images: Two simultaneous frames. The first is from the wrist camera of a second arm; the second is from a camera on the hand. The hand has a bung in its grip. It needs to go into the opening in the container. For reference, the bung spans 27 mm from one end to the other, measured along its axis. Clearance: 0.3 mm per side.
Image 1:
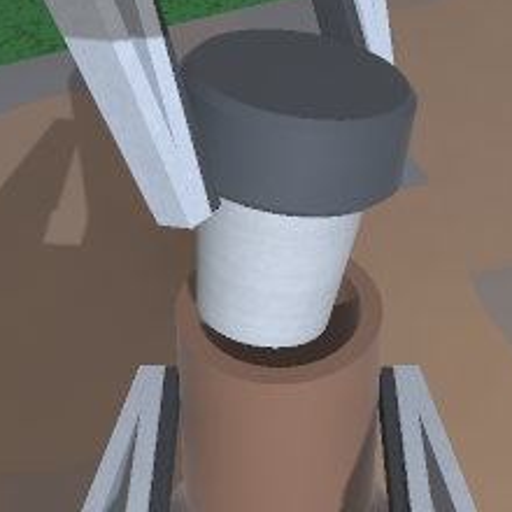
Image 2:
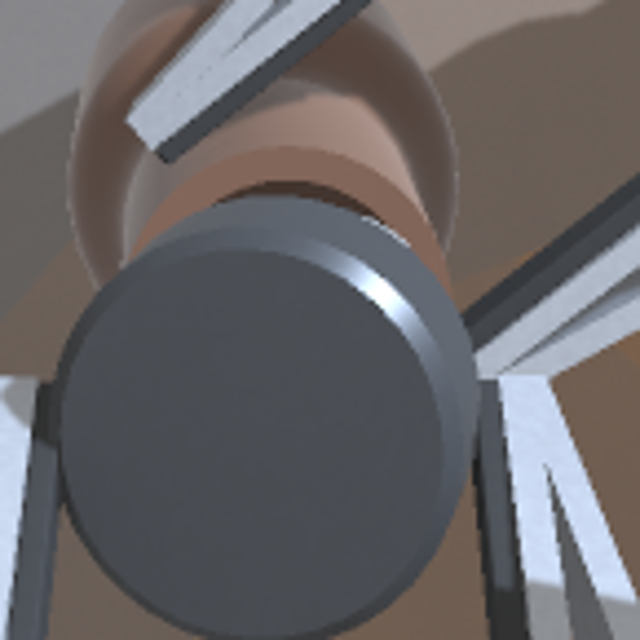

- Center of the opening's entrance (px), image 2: (286, 312)
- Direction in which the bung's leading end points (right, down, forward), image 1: [-0.14, 0.94, 0.31]
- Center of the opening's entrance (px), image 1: (279, 306)
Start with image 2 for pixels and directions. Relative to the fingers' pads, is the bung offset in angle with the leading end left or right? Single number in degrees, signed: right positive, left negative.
11.4
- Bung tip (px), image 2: (334, 316)
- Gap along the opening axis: 0.21 cm
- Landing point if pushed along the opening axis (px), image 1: (262, 323)
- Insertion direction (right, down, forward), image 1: [0.00, 0.87, 0.49]
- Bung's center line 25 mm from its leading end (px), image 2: (257, 431)
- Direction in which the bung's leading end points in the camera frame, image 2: [0.18, -0.02, 0.98]
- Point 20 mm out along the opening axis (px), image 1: (279, 157)
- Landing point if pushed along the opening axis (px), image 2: (332, 308)
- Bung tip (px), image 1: (262, 308)
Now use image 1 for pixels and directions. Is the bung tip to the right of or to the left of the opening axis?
Left
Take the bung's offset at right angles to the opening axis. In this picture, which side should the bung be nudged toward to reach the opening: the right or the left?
It should be nudged toward the right.
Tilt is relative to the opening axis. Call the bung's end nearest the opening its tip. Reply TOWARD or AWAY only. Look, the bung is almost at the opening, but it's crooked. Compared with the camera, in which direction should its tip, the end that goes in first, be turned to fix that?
AWAY
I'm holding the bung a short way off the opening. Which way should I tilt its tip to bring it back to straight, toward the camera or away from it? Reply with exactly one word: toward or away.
away
